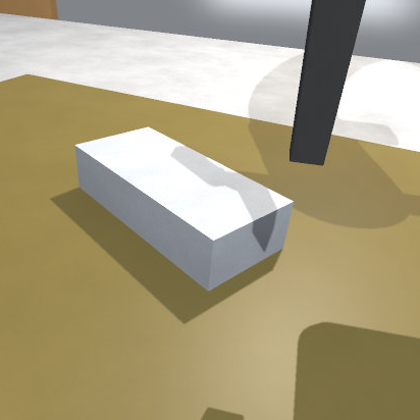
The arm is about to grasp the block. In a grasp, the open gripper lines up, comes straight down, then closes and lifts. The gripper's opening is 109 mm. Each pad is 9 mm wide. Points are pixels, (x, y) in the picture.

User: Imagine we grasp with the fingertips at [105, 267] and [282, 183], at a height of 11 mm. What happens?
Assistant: It's held firmly, and lifts cleanly.
